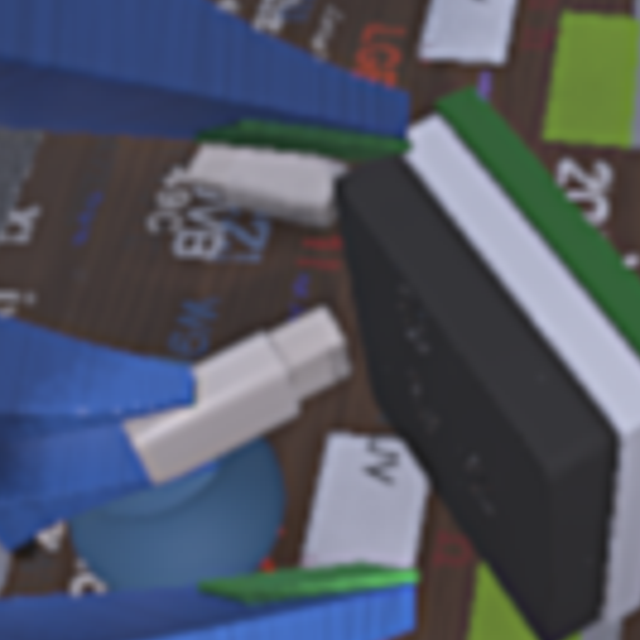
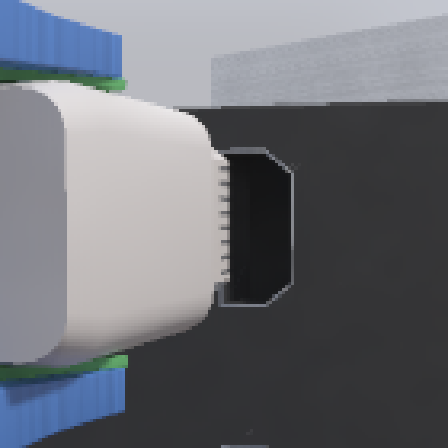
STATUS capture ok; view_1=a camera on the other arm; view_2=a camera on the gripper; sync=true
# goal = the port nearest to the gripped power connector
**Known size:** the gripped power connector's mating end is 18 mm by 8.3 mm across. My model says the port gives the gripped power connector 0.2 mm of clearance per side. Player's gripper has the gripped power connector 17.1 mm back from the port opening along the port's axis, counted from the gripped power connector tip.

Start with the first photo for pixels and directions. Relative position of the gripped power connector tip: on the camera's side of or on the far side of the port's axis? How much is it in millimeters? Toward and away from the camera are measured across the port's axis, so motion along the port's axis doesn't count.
far side, 0.9 mm

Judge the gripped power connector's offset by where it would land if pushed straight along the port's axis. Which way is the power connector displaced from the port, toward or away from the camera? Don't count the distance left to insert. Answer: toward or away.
away

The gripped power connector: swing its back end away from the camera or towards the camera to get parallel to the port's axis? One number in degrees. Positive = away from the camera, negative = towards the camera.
0

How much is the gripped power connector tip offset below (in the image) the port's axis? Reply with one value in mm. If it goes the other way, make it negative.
-3.0

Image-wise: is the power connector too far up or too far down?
Too far up
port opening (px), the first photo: x=413, y=320
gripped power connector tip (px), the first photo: x=338, y=343
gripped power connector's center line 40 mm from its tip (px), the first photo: x=175, y=428
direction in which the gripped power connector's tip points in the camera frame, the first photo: [0.85, -0.45, 0.29]
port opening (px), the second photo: x=256, y=228
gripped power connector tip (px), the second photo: x=192, y=220
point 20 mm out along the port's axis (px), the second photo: x=212, y=229
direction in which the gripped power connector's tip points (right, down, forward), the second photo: [0.26, 0.02, 0.97]
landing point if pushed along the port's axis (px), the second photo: x=232, y=220
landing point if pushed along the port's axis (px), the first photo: x=406, y=309
